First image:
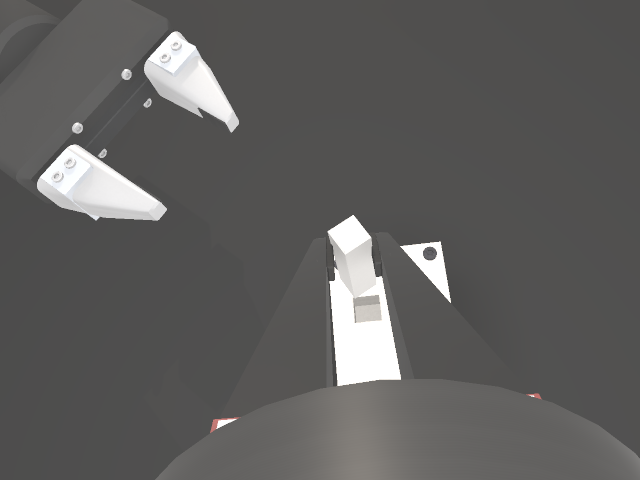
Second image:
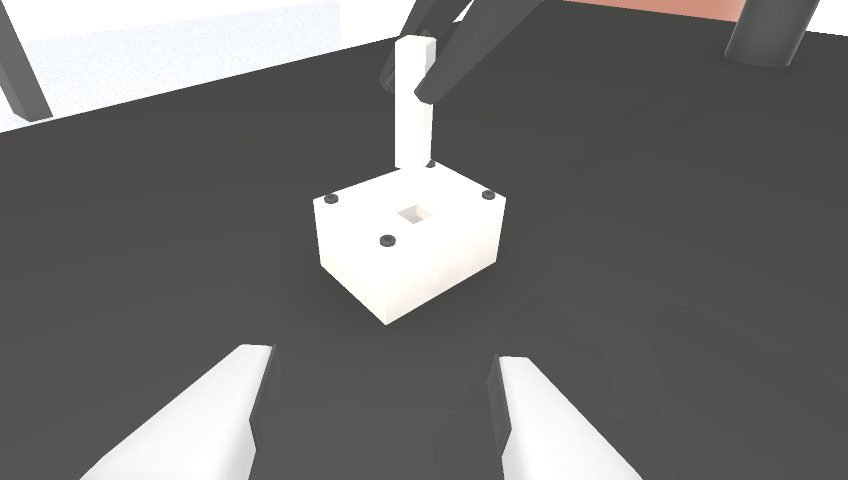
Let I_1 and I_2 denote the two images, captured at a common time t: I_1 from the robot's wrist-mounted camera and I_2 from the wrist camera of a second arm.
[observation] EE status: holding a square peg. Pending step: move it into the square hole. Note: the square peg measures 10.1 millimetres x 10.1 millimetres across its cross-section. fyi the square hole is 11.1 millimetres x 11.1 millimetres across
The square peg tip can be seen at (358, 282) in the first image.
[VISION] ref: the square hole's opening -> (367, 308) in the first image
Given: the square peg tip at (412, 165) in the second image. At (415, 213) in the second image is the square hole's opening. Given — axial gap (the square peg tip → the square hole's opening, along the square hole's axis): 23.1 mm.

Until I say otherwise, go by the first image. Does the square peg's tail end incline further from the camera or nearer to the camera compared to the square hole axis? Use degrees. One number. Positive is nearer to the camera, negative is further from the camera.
0
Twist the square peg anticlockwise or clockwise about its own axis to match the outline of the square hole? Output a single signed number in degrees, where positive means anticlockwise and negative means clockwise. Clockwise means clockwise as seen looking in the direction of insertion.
-29
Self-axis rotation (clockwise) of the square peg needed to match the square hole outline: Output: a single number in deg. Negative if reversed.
29
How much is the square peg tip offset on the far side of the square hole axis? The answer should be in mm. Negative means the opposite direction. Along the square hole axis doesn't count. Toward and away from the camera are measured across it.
3.4
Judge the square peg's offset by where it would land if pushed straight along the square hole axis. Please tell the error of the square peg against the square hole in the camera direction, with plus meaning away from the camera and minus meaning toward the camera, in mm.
+3.4 mm
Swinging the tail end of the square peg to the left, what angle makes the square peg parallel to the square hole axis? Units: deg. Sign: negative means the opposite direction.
0
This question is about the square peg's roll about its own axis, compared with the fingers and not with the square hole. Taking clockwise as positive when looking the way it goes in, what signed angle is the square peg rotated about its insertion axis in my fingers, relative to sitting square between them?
-29°
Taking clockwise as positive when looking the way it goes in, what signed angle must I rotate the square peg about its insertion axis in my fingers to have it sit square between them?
29°
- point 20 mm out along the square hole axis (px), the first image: (364, 292)
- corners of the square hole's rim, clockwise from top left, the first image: (352, 297), (378, 294), (381, 319), (355, 322)
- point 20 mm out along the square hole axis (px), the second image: (416, 168)
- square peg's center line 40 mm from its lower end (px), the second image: (415, 51)
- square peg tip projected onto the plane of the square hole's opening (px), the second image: (411, 217)
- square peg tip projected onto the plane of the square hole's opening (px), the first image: (362, 301)
